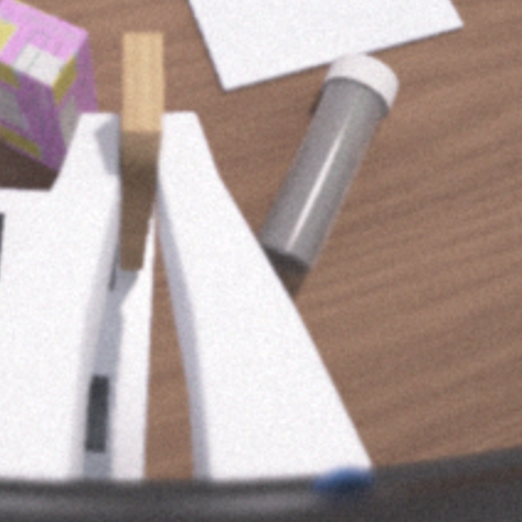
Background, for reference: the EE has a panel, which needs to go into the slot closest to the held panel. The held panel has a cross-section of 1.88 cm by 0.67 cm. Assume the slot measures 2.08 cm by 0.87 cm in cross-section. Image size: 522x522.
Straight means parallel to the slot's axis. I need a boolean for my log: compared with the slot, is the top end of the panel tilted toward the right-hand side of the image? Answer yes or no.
yes
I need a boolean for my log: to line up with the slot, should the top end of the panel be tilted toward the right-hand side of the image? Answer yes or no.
no
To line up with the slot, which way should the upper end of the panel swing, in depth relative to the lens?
Toward the lens
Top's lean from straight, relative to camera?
2° away from the camera.
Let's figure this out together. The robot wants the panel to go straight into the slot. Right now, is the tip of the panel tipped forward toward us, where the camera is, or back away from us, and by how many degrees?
Forward toward us, 2 degrees.
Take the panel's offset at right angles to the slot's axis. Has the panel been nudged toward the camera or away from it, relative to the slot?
Away from it
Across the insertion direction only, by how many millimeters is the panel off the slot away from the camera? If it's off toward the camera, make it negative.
+2.5 mm
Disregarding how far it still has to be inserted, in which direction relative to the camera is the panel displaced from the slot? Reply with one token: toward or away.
away
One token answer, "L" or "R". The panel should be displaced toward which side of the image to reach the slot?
L
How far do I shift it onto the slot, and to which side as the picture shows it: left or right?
8.9 mm to the left
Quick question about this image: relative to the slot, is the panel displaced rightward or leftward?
It's displaced rightward.
